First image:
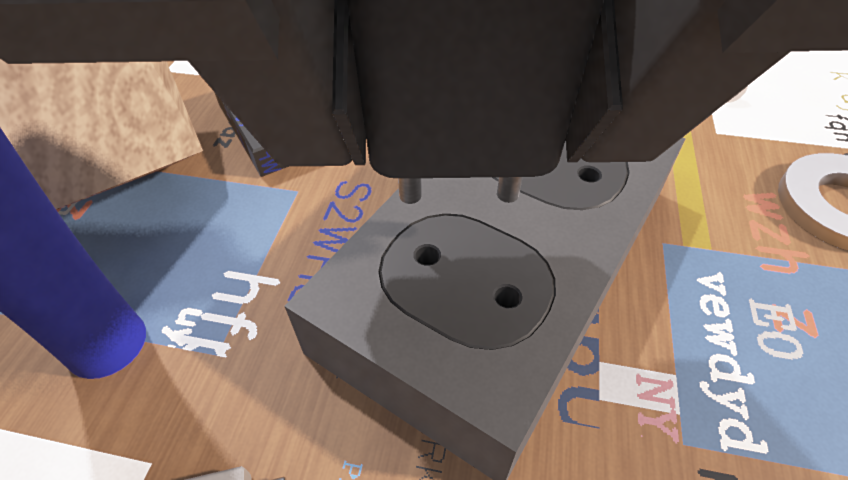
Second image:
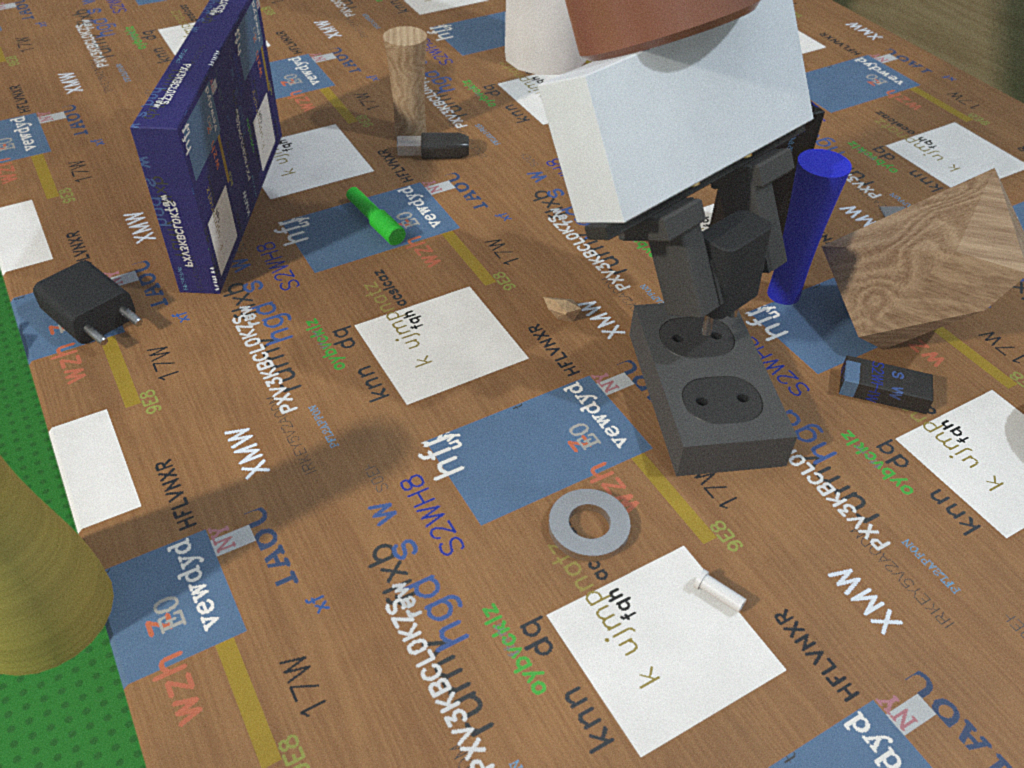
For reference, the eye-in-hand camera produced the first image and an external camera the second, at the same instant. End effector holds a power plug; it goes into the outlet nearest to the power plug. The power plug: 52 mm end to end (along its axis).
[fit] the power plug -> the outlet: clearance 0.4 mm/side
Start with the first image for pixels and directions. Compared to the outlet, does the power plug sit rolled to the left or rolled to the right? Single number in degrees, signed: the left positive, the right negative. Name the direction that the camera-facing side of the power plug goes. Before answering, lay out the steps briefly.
Across its tip, its midline runs from (399, 197) to (518, 195)
Matched to the outlet, that would run from (410, 172) to (511, 222)
So it's rolled about 34° to the right
Final answer: -34
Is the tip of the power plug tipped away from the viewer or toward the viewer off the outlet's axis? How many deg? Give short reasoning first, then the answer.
If it were straight, the power plug would be seen about 44° from end-on
It's seen about 40° from end-on
Its tail end leans 44 - 40 = 4° toward the viewer, so its tip points away from the viewer
Final answer: 4 degrees away
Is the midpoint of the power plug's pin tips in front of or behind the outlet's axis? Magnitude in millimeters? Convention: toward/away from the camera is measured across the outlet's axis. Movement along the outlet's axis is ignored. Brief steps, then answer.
The first image: tip at (458, 196), outlet at (466, 274)
The second image: tip at (719, 324), outlet at (696, 336)
Let g be the gap along the axis, d the offset away from the first image's camera, and s the offset to the right in the first image
s ≈ -2.4 mm
In the first image it looks 15.2 mm out along the axis: 0.59 g + 0.81 d + 0.02 s = 15.2
In the second image it looks 7.7 mm out along the axis: 0.75 g - 0.4 d - 0.52 s = 7.7
Solving: g = 13.4 mm, d = 9.0 mm
Final answer: 9.0 mm behind
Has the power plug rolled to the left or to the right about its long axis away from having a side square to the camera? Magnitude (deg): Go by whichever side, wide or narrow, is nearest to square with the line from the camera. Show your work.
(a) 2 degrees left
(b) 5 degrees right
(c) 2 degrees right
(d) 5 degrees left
Across its tip, its midline runs from (399, 197) to (518, 195)
Square to the camera, that would run from (400, 193) to (518, 199)
So it's rolled about 5° to the right
Final answer: b
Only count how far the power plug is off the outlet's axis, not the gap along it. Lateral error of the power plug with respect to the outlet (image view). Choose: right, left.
Left
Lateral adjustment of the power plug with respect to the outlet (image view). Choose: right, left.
Right
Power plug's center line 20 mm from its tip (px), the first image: (463, 118)
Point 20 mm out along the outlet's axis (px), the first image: (471, 207)
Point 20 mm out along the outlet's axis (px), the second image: (704, 305)
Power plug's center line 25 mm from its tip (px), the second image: (727, 281)
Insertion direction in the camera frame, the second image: [-0.03, 0.70, 0.71]
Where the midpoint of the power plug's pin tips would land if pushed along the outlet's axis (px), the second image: (714, 345)
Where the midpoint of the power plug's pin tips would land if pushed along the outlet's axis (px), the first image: (456, 239)
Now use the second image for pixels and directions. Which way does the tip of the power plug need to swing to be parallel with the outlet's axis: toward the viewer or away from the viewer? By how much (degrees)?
2 degrees away
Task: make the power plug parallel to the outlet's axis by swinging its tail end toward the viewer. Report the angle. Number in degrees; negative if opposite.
2
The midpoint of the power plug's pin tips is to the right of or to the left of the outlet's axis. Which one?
Right
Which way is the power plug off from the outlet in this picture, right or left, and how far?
Right, 8.8 mm
